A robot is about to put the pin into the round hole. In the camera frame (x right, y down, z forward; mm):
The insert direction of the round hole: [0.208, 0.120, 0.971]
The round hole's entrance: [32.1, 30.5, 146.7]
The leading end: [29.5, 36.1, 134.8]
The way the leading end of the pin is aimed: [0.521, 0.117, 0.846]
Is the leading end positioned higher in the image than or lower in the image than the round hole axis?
lower

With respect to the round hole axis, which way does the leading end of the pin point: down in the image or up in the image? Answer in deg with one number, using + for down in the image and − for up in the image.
1

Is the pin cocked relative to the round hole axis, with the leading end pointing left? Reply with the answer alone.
no

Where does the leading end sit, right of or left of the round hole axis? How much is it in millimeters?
0.3 mm left
